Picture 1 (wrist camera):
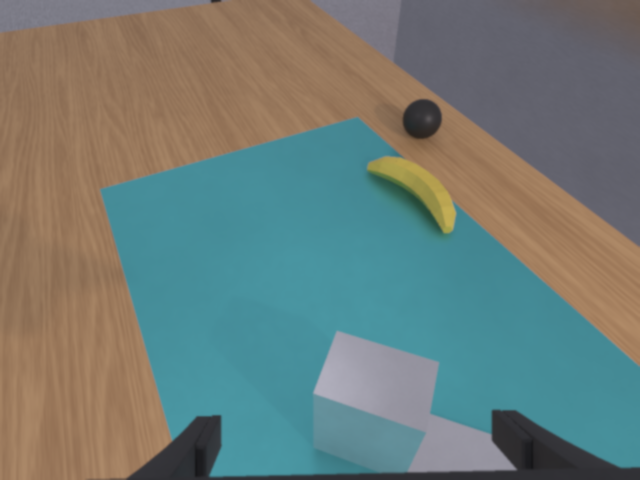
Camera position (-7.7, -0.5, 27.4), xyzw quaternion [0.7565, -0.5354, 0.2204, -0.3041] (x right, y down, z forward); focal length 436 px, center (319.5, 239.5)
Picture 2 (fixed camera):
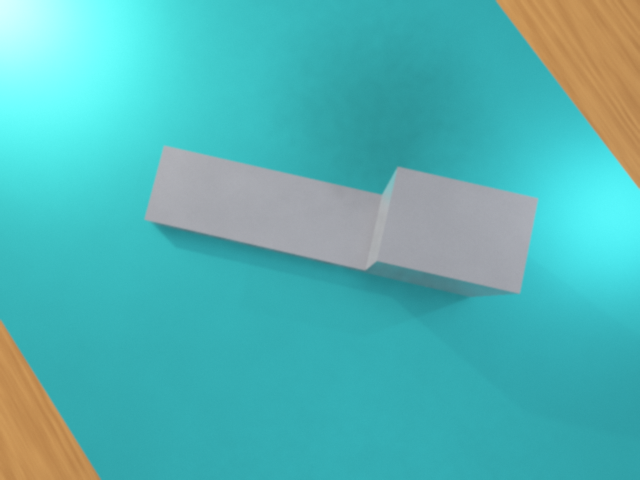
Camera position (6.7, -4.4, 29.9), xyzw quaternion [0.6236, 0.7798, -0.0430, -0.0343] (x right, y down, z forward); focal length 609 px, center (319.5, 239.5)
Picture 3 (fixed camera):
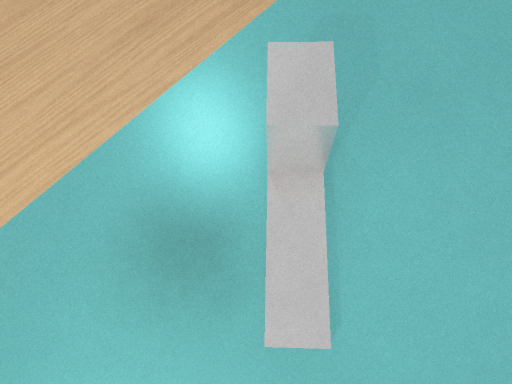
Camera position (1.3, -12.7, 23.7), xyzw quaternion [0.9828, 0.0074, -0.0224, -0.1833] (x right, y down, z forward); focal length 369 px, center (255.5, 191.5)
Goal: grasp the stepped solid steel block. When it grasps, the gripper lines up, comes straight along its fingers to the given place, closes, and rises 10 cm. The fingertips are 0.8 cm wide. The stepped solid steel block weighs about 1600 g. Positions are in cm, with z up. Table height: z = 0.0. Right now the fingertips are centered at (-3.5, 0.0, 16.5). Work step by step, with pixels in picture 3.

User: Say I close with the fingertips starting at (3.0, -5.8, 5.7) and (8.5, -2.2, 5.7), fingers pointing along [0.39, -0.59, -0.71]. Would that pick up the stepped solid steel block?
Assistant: Open fingertips: (305, 194) and (404, 132)
Their height above the table: 5.7 cm
Way in: clear.
The fingers overlap it by 2.6 cm from their tips.
They meet a corner or a slope.
That's too steep for friction to hold.
Answer: No.
